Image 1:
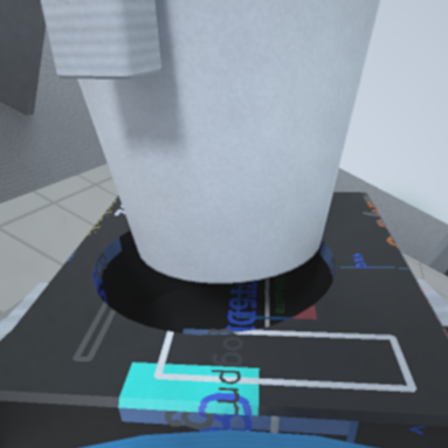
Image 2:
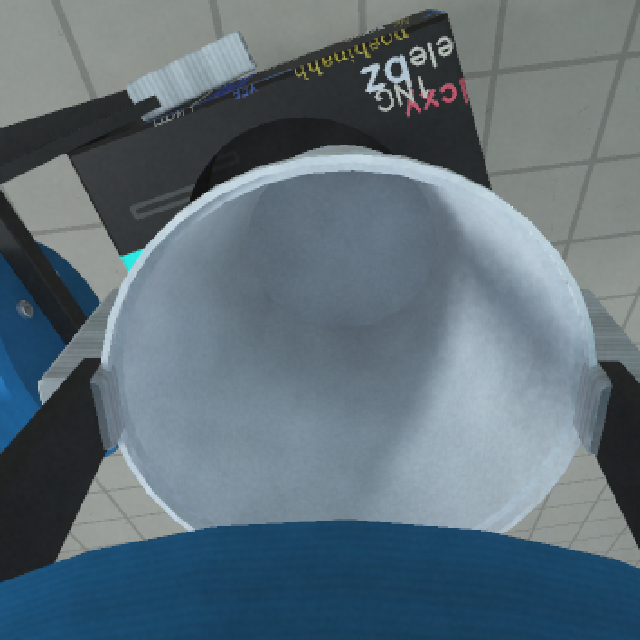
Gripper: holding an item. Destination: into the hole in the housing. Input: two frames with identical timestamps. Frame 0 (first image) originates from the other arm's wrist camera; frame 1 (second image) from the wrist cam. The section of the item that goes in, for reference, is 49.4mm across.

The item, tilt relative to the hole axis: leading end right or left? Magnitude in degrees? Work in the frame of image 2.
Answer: Left, 1°
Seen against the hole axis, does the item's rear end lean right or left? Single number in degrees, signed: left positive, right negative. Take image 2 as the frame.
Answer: -1
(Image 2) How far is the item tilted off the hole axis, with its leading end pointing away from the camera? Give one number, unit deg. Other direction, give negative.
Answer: +2
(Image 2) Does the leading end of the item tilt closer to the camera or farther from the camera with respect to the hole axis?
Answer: Farther
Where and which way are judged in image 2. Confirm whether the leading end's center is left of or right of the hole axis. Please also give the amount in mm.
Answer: Right, 9.3 mm
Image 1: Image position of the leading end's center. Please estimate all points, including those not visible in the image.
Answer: [228, 235]
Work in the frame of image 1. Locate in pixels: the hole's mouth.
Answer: [213, 257]
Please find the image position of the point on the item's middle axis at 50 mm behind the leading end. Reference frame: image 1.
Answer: [217, 21]
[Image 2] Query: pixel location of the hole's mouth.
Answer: [305, 239]
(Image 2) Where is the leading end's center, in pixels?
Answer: [342, 242]
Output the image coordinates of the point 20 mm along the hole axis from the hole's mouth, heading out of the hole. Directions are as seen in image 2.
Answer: [300, 270]
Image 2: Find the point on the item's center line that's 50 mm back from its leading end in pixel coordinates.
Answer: [345, 332]
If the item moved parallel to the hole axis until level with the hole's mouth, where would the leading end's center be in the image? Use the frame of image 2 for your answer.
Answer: [342, 240]
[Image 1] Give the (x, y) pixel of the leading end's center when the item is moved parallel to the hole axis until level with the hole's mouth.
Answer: [228, 241]
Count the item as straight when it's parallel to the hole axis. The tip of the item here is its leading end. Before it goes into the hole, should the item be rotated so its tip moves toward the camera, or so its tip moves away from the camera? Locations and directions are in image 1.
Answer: It should be rotated so its tip moves away from the camera.
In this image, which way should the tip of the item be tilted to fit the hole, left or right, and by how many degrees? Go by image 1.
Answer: Left, 2 degrees
